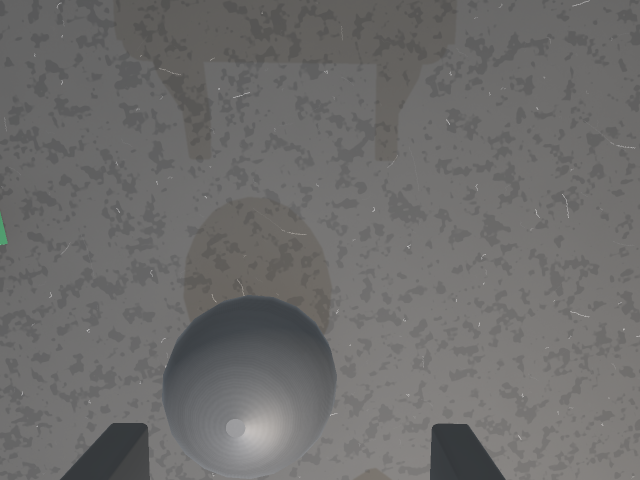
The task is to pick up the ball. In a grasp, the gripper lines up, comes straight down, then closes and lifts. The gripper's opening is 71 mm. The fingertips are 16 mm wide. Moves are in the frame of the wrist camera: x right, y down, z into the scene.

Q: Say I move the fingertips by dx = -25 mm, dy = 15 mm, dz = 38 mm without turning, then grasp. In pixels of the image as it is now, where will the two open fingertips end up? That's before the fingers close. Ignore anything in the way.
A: [125, 441] and [329, 442]

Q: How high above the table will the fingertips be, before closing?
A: 70 mm

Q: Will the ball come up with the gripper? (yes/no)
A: no

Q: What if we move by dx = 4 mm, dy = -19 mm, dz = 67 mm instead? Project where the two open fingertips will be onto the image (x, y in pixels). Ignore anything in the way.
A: [226, 325] and [394, 326]
